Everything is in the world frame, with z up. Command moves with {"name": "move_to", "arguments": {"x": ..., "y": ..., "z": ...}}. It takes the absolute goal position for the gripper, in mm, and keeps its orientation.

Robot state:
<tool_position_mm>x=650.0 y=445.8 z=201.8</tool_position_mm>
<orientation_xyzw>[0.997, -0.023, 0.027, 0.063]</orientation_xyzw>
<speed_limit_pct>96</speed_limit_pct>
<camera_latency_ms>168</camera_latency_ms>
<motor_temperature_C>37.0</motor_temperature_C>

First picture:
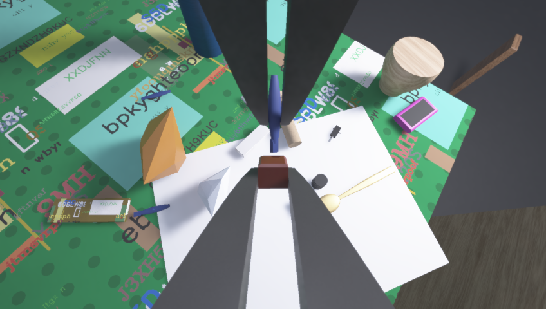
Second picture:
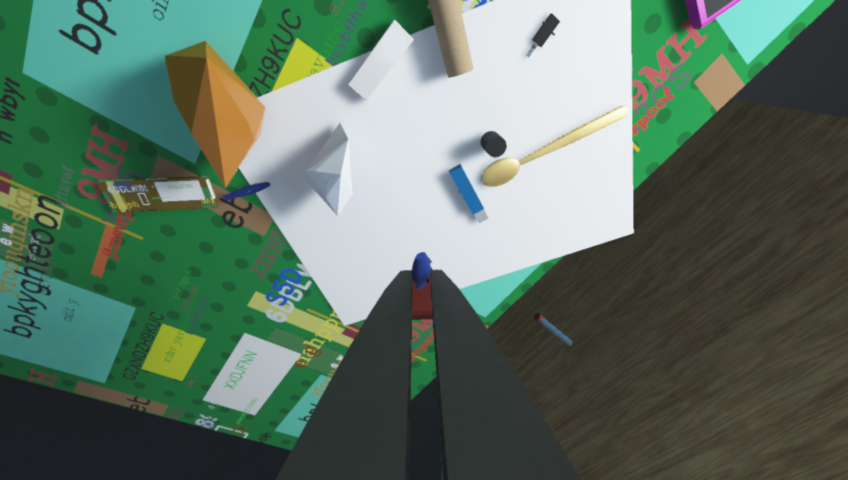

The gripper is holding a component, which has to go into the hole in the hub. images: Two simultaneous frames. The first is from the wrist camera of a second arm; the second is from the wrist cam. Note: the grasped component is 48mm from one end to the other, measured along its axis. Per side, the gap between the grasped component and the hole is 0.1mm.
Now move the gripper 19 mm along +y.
{"name": "move_to", "arguments": {"x": 650.0, "y": 464.8, "z": 201.8}}
